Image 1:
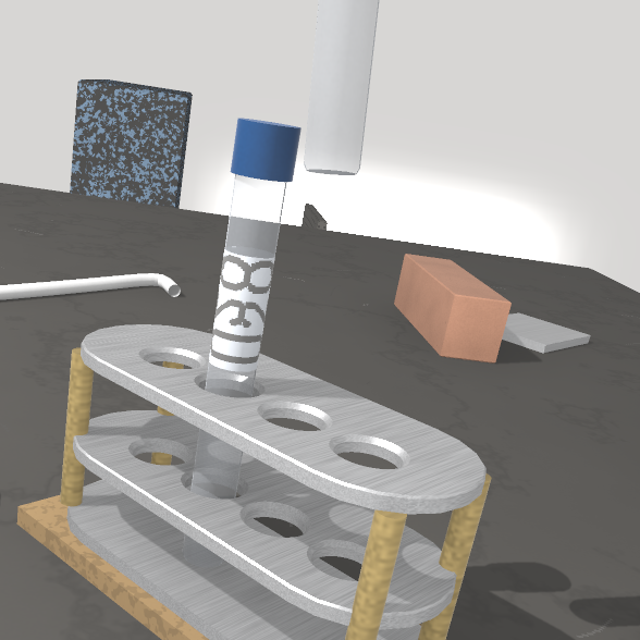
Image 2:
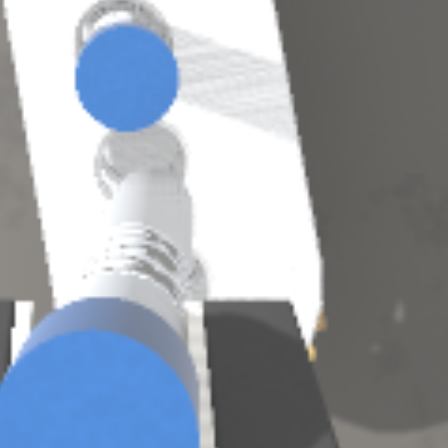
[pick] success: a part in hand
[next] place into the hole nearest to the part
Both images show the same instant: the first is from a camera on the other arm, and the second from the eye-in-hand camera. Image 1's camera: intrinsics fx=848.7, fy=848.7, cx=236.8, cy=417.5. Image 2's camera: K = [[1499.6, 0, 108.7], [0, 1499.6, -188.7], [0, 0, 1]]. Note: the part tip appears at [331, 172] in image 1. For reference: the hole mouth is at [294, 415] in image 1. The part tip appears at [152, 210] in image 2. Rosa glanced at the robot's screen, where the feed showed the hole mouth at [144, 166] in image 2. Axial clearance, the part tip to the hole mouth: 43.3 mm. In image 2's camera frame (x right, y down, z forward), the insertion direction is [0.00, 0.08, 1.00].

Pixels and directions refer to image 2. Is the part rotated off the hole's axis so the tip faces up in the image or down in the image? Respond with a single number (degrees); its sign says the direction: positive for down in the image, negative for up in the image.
2.7
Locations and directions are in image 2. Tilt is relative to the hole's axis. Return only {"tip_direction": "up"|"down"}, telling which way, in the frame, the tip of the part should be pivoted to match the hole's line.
{"tip_direction": "up"}
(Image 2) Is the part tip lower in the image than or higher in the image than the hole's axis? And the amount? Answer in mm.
2 mm higher
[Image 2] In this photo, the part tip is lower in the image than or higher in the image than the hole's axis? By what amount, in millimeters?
2 mm higher
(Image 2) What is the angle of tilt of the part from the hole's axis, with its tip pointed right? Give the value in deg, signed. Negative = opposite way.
3.7
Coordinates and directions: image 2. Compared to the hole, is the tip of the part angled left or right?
Right.
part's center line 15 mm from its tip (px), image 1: [341, 75]
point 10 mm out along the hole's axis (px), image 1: [304, 364]
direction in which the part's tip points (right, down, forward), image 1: [-0.07, 0.93, 0.36]
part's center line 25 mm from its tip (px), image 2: [142, 246]
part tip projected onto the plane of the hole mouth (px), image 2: [143, 152]
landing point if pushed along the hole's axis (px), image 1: [287, 411]
